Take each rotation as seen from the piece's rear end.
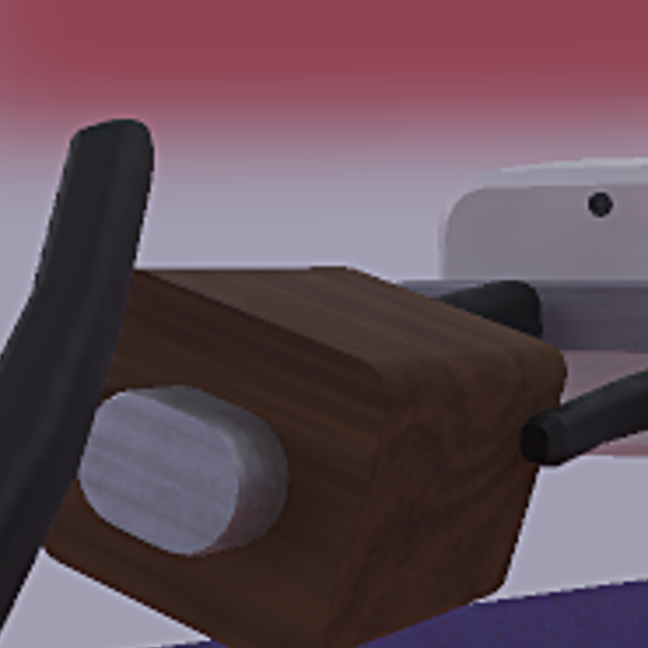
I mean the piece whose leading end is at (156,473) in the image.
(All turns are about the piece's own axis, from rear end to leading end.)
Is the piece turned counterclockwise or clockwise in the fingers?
Counterclockwise
